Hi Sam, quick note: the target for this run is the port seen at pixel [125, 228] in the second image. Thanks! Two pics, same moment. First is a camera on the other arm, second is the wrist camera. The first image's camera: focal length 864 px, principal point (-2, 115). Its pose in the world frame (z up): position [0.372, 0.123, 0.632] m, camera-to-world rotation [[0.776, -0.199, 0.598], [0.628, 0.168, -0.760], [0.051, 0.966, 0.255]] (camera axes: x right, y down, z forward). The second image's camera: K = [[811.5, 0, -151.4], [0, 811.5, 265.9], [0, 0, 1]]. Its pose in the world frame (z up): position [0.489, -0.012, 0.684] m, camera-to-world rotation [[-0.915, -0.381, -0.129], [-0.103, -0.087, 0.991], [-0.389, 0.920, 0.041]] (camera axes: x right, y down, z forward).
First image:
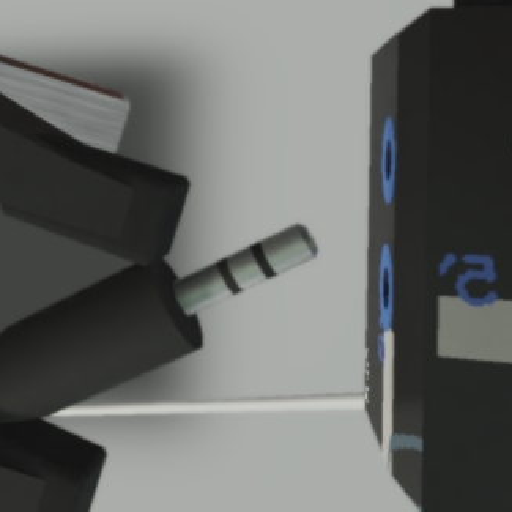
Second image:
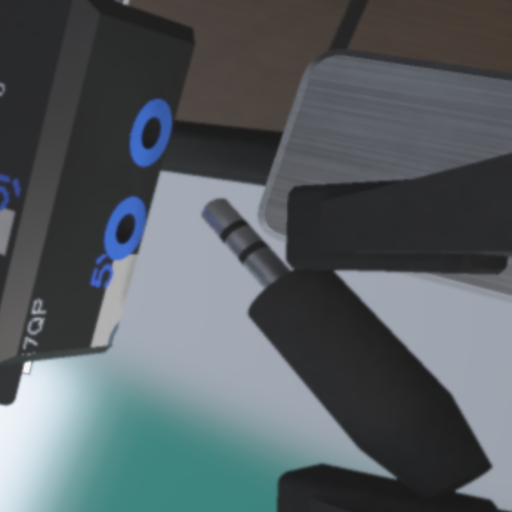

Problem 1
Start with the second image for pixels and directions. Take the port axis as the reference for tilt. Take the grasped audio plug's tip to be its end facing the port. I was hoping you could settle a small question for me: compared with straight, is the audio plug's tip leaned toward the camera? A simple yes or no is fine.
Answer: No

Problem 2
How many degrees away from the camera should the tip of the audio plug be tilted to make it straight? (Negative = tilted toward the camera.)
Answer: -3°

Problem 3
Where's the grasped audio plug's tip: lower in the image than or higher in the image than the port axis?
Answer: higher

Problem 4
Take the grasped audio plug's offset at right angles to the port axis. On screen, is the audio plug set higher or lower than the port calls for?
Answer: higher

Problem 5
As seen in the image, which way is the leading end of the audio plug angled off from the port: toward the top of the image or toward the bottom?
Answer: top

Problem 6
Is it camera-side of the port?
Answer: No.
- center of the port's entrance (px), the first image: (386, 287)
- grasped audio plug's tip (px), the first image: (311, 237)
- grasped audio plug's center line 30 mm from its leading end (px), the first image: (40, 364)
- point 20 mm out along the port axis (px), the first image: (172, 272)
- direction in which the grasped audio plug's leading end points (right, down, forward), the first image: [0.81, -0.48, -0.34]
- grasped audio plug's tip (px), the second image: (211, 205)
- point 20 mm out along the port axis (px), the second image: (283, 276)
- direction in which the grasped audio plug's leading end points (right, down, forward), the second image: [-0.35, -0.73, 0.59]
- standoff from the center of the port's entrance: 0.7 cm
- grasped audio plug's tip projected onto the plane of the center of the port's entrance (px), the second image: (160, 192)
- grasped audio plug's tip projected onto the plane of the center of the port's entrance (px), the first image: (396, 242)

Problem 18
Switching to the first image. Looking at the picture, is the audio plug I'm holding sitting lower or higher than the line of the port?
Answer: higher

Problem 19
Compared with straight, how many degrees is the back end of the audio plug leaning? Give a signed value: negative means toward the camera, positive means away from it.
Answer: +11°

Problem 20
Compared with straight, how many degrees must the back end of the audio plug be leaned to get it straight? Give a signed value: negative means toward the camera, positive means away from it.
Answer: -11°
